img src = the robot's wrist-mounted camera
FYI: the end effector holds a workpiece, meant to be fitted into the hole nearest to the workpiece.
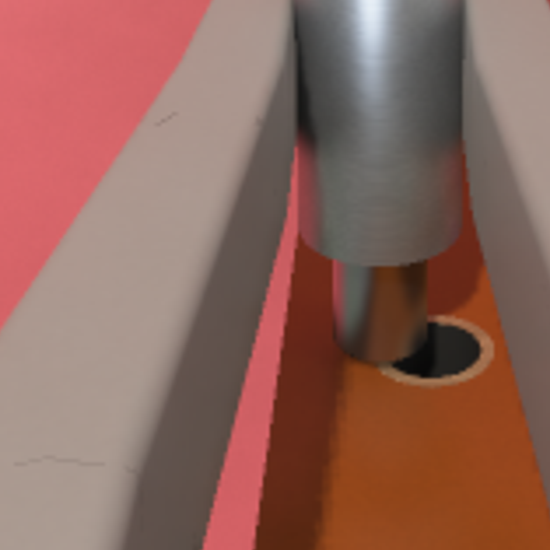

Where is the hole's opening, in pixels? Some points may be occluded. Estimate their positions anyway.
(432, 350)
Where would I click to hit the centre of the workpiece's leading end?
(380, 346)
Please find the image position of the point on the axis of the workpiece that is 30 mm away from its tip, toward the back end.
(379, 76)
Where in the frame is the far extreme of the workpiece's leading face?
(380, 328)
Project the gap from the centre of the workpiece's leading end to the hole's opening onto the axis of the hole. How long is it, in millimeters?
0 mm
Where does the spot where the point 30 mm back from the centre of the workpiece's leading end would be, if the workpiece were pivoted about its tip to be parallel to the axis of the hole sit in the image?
(368, 77)
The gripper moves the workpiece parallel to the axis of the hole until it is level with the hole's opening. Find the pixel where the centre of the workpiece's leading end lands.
(380, 348)
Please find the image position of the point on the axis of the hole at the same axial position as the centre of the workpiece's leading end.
(432, 347)
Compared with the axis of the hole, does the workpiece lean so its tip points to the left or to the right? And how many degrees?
left, 2°
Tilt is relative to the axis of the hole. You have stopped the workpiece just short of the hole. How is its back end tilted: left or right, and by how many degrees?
Right, 2°
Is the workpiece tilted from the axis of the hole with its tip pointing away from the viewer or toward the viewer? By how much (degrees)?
0°
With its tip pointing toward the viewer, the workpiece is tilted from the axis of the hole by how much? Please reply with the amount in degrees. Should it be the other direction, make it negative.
0
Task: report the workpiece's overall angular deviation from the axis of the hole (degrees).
2°
